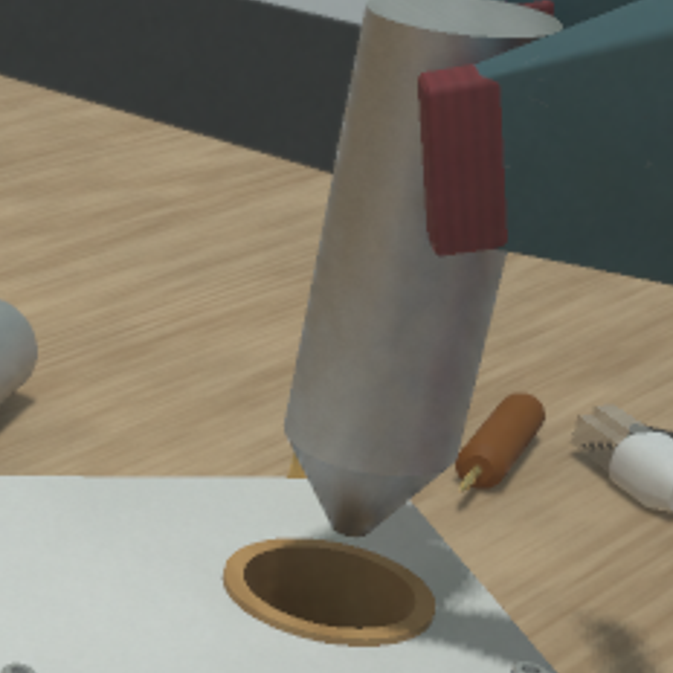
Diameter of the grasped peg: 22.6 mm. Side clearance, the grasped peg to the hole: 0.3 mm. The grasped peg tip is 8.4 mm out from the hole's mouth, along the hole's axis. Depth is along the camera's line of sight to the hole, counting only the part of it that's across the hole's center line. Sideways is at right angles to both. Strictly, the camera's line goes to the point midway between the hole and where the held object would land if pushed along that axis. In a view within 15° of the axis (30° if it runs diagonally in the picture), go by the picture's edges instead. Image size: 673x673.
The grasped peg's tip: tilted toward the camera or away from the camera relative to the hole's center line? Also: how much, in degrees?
0 degrees
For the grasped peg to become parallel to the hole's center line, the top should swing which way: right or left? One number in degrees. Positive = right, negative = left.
0
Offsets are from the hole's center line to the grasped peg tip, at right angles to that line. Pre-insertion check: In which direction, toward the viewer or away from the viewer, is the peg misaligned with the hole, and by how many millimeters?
Away from the viewer, 1.5 mm
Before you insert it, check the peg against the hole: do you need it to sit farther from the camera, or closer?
Closer
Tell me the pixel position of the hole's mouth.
x=328, y=586
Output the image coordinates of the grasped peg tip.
x=350, y=529
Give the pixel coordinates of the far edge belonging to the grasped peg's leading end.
x=351, y=521
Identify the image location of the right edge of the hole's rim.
x=415, y=603
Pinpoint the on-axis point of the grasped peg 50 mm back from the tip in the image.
x=428, y=173
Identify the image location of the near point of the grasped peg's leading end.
x=348, y=536
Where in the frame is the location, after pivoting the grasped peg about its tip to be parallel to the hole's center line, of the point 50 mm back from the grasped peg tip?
x=429, y=173
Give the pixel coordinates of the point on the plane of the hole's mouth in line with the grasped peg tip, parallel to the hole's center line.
x=338, y=582
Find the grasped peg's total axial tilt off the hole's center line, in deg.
0 degrees
